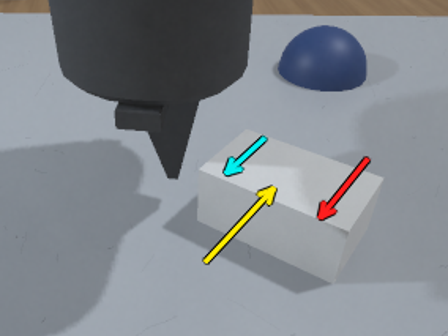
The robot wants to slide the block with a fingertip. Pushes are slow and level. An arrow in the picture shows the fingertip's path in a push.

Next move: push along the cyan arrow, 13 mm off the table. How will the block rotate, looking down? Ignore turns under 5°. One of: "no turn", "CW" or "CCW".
CCW
